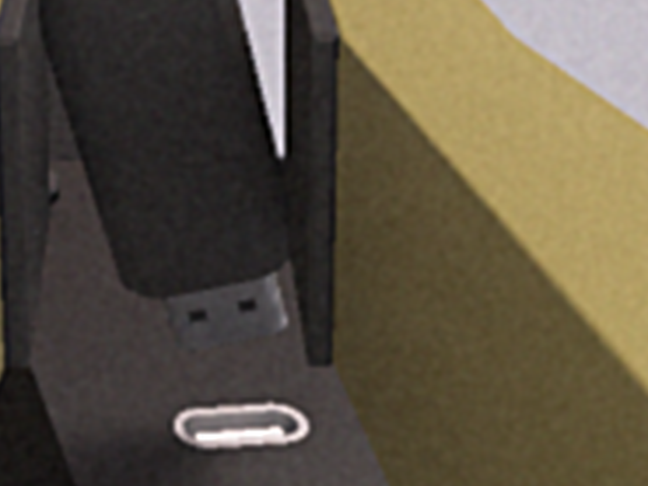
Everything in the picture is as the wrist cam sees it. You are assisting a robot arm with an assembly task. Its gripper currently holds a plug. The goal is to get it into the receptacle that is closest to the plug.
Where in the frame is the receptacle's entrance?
(241, 425)
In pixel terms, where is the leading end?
(231, 334)
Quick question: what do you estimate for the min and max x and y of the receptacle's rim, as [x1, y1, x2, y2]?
[182, 410, 299, 442]
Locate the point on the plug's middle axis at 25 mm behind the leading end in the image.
(149, 49)
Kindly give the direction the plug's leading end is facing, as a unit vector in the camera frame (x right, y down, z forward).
[0.24, 0.82, 0.52]
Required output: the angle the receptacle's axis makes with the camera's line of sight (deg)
54°
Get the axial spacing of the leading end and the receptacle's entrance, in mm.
7.4 mm
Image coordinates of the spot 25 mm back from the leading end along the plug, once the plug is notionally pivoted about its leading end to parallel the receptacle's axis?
(286, 26)
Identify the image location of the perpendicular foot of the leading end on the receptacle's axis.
(256, 343)
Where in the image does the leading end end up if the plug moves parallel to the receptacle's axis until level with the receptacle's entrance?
(217, 416)
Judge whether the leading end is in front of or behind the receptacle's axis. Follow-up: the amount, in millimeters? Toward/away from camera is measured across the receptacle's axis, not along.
behind, 0.5 mm
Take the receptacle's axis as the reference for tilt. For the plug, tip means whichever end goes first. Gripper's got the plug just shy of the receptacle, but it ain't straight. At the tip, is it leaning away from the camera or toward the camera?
Away
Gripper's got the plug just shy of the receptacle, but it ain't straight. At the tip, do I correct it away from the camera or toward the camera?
Toward
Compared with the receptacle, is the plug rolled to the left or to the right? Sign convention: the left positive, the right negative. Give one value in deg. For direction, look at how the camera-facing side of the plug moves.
15
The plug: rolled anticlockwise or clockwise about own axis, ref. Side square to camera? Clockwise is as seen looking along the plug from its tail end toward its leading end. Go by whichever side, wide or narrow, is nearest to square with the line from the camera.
clockwise
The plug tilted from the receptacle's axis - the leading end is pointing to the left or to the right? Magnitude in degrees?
right, 20°
